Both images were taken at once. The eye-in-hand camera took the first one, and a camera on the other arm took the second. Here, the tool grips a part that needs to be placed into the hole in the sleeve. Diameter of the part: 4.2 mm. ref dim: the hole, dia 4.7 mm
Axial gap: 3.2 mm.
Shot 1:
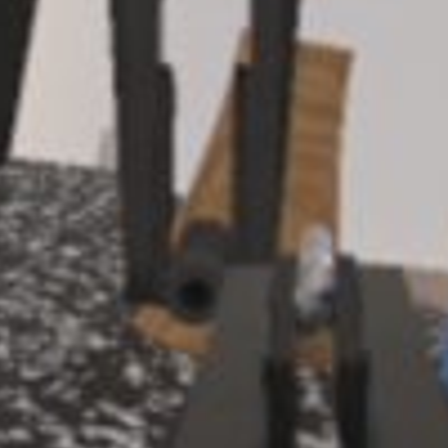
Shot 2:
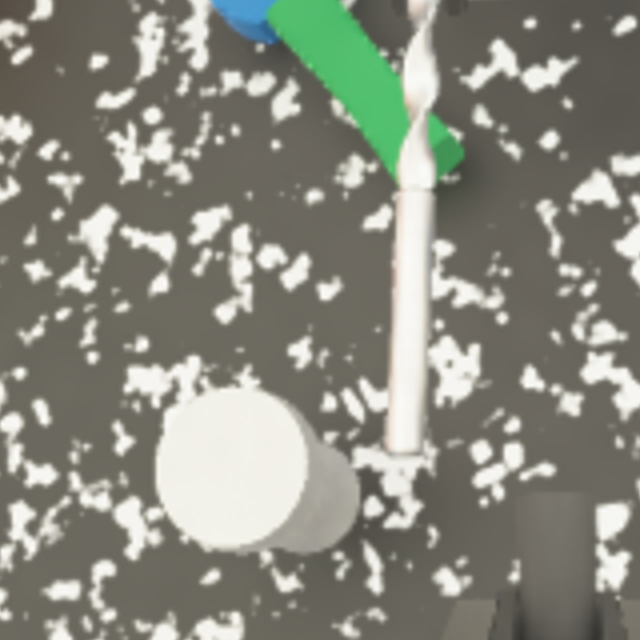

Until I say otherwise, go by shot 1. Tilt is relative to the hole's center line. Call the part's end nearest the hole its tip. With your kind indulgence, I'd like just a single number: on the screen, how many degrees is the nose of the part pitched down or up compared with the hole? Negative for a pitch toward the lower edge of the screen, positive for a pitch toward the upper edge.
-3°
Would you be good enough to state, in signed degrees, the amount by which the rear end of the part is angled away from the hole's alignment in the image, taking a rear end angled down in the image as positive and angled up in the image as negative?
-3°
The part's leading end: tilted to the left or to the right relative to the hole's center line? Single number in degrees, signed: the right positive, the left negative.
2
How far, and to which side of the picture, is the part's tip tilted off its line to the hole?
2° to the right
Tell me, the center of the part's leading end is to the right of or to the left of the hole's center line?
Right
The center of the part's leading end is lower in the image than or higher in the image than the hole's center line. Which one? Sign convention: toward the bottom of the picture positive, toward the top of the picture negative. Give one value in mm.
-8.5
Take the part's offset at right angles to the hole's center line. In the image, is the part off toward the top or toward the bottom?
Top
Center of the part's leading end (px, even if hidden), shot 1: (316, 240)
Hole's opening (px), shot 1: (195, 295)
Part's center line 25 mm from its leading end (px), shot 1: (315, 265)
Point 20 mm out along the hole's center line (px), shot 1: (189, 327)
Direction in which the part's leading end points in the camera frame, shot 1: [0.03, -0.11, 0.99]
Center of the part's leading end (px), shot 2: (404, 456)
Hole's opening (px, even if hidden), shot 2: (558, 498)
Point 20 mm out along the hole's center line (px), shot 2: (558, 330)
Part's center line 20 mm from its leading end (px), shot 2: (412, 277)
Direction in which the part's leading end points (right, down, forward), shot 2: [-0.04, 1.00, -0.05]
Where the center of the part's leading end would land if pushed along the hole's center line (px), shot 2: (404, 484)
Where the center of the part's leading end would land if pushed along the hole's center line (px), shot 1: (315, 236)
